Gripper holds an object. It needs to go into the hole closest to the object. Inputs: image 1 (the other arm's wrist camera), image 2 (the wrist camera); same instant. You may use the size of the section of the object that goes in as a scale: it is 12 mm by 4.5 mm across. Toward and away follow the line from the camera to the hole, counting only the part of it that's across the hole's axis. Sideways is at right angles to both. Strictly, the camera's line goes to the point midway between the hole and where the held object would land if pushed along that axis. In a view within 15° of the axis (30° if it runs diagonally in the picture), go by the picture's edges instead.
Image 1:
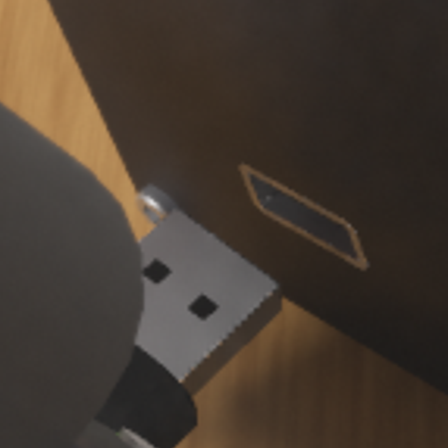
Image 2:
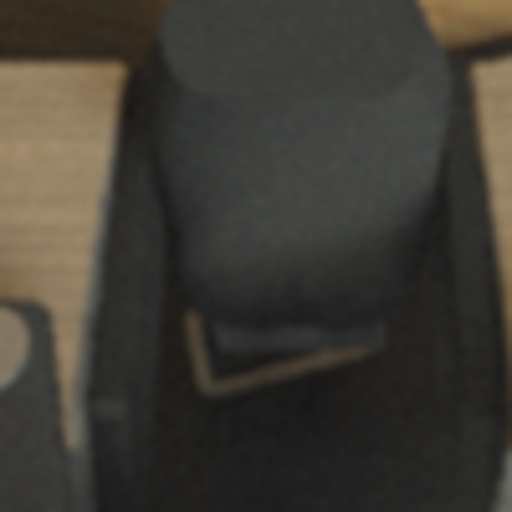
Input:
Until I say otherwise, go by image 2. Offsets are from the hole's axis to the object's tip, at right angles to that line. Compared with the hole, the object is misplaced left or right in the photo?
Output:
Right
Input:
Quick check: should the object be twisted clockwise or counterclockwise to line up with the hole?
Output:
counterclockwise
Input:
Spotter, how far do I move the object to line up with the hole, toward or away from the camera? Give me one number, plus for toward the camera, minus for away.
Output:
-1.4 mm
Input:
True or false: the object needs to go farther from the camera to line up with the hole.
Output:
True
